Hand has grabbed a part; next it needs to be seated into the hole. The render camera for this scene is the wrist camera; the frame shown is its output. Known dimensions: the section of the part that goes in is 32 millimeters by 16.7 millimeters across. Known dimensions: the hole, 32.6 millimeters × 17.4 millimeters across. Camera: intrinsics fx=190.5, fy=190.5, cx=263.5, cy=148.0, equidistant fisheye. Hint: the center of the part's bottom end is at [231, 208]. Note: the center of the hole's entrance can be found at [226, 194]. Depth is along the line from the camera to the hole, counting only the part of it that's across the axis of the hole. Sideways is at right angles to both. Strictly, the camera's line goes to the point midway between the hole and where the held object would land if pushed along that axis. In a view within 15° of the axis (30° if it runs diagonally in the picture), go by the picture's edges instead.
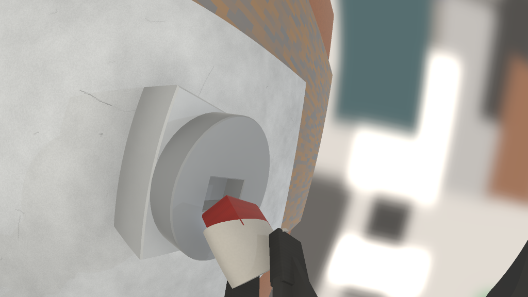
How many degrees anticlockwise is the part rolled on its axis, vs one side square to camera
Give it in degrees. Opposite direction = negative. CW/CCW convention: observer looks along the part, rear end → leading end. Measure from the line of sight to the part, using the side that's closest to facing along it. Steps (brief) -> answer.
Across its leading end, its midline runs from [220, 216] to [242, 200]
Square to the camera, that would run from [217, 215] to [244, 201]
So it's rolled about 24° anticlockwise
Answer: 24

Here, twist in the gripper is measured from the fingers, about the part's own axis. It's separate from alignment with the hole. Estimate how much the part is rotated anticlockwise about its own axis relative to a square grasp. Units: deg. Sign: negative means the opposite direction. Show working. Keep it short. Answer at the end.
Across its leading end, its midline runs from [220, 216] to [242, 200]
Square in the fingers, that would run from [222, 216] to [241, 199]
So it's rolled about 11° clockwise
Answer: -11

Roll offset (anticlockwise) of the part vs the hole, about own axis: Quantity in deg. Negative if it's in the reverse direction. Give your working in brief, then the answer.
Across its leading end, its midline runs from [220, 216] to [242, 200]
Matched to the hole, that would run from [222, 216] to [241, 199]
So it's rolled about 11° clockwise
Answer: -11

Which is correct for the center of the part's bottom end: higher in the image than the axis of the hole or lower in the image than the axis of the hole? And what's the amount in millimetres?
6.3 mm lower

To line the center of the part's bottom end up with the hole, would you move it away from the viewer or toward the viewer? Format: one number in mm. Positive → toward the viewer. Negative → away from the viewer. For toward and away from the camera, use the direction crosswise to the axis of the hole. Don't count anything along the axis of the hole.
-2.3

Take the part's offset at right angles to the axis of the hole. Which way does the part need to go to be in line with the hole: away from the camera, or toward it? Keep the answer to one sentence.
It needs to go away from the camera.

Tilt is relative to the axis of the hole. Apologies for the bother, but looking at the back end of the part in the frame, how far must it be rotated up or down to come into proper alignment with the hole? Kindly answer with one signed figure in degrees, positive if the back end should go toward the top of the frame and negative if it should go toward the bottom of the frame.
+35°

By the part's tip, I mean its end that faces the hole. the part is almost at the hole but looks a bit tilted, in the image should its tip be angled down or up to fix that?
its tip should be angled down.

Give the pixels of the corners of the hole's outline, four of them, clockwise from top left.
[211, 177], [245, 180], [238, 206], [203, 210]

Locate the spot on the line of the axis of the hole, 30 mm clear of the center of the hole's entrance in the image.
[274, 212]

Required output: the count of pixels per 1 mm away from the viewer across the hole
1.0

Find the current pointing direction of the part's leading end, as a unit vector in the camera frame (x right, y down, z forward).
[-0.52, -0.67, 0.53]

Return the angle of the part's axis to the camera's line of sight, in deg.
68

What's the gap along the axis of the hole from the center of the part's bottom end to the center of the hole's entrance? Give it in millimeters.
8.0 mm

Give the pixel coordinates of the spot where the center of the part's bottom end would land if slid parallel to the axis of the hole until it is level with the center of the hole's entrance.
[219, 203]

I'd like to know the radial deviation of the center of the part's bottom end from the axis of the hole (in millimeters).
6.7
